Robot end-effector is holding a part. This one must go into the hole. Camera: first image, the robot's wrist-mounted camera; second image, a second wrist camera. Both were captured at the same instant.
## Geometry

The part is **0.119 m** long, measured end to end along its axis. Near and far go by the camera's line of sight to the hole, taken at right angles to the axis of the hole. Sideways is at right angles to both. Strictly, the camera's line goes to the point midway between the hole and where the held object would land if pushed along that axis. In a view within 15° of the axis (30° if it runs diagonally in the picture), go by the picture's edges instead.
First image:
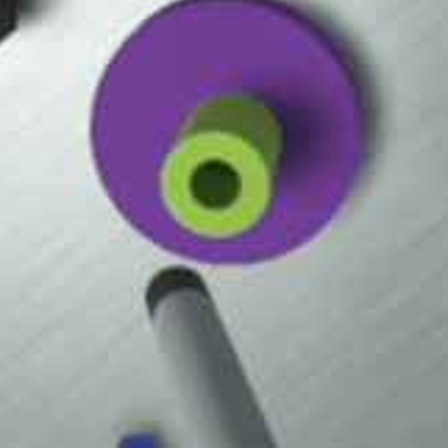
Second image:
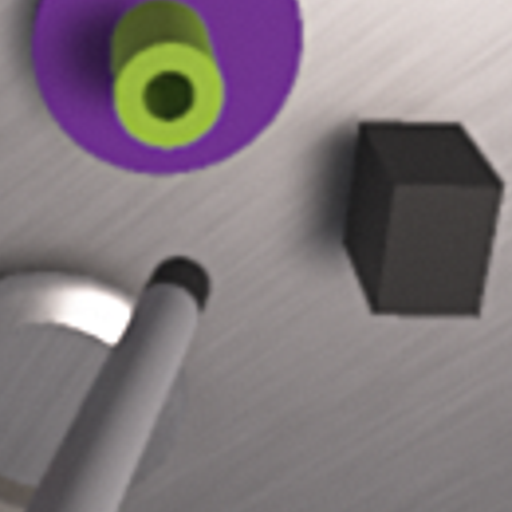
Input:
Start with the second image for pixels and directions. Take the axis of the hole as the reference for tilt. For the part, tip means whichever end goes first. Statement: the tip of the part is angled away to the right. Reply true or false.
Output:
true
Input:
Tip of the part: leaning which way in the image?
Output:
Right
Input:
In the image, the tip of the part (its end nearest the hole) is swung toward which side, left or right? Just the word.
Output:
right
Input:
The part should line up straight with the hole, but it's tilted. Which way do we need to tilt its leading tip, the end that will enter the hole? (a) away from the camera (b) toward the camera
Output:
b
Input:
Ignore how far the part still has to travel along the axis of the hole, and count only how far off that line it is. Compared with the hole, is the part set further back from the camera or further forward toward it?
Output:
Further back
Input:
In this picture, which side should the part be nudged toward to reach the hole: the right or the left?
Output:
It should be nudged toward the right.
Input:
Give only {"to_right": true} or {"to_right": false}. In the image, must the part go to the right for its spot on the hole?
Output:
{"to_right": true}
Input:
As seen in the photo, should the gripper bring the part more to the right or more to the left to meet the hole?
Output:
It should bring it more to the right.
